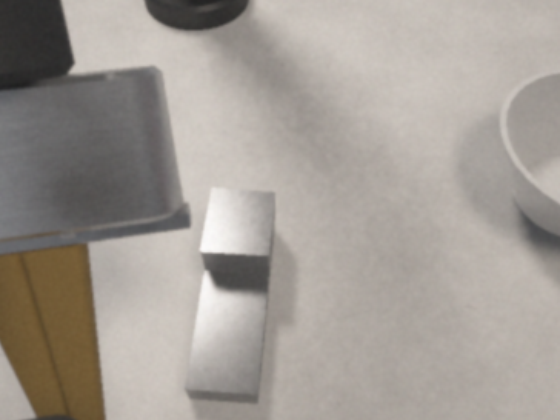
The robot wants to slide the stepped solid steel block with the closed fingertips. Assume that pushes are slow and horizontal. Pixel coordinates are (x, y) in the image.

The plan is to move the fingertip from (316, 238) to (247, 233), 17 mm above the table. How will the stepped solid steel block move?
It slides, and turns counterclockwise by about 20° (seen from above).
